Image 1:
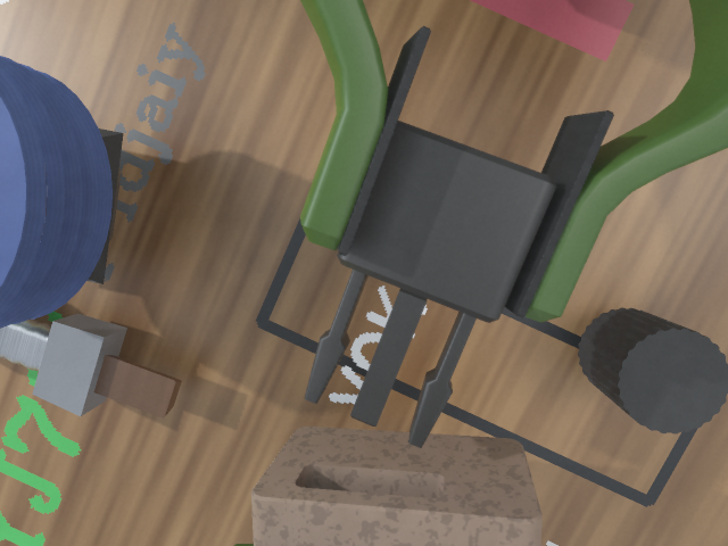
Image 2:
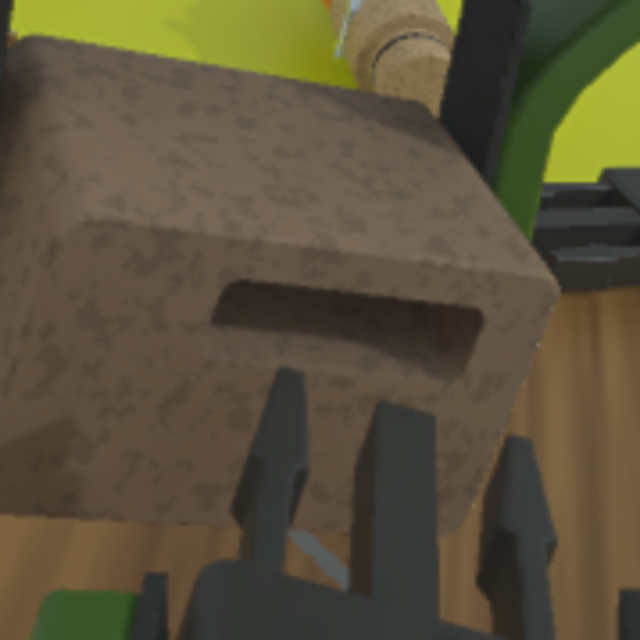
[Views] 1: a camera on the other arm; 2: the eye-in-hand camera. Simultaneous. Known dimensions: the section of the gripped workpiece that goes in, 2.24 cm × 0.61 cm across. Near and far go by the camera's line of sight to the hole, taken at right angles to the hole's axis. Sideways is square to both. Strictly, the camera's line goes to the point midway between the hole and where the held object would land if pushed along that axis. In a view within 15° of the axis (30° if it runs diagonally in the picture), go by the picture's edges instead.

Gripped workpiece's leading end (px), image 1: (364, 415)
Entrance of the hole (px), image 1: (369, 480)
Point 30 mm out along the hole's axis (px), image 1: (367, 298)
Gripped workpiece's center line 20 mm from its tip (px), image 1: (409, 304)
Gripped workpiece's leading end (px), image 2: (395, 436)
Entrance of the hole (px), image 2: (347, 333)
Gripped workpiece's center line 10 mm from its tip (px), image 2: (393, 525)
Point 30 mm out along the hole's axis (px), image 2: (496, 621)
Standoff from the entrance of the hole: 10.2 mm
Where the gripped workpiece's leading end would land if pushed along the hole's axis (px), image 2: (351, 352)
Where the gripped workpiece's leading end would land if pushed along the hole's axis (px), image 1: (365, 474)
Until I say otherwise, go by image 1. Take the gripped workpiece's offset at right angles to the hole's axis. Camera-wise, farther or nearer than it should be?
Farther
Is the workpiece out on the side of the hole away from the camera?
Yes
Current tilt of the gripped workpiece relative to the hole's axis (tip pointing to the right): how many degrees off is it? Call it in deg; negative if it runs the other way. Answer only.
-22
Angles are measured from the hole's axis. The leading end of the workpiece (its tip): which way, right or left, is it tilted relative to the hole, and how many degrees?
Left, 22°
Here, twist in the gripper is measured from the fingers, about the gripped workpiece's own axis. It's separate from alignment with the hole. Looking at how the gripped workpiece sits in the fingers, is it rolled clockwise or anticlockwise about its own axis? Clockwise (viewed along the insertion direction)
Clockwise
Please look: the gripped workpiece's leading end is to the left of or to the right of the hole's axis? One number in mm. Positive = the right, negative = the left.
-0.7
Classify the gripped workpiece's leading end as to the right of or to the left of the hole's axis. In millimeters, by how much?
0.7 mm left
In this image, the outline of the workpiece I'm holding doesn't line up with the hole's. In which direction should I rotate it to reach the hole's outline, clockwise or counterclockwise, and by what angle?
Clockwise, 2°.
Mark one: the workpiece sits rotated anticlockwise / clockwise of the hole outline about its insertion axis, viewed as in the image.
anticlockwise
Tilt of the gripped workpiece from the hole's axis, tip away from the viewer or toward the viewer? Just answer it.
Away
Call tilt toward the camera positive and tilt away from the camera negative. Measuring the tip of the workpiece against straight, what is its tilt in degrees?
-3°
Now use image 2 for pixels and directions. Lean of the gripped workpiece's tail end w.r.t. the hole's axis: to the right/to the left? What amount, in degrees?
17° left
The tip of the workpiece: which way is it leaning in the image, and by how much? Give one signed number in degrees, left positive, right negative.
-17°
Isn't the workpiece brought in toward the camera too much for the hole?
No
